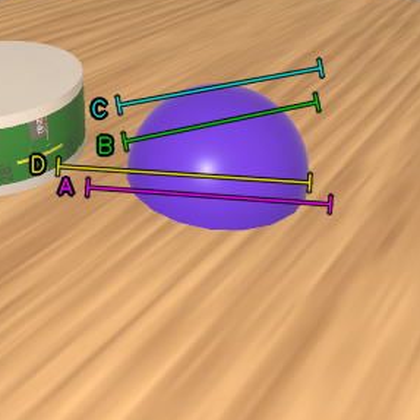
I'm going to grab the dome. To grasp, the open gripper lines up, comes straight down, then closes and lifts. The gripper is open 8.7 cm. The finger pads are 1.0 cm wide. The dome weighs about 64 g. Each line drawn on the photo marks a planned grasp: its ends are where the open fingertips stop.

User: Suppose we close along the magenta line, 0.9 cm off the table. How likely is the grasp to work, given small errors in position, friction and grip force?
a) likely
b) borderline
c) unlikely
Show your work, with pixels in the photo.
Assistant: Open fingertips: (87, 187) and (330, 204)
Way in: clear.
The fingers overlap it by 1.9 cm from their tips.
They meet a corner or a slope.
That's too steep for friction to hold.
Answer: c
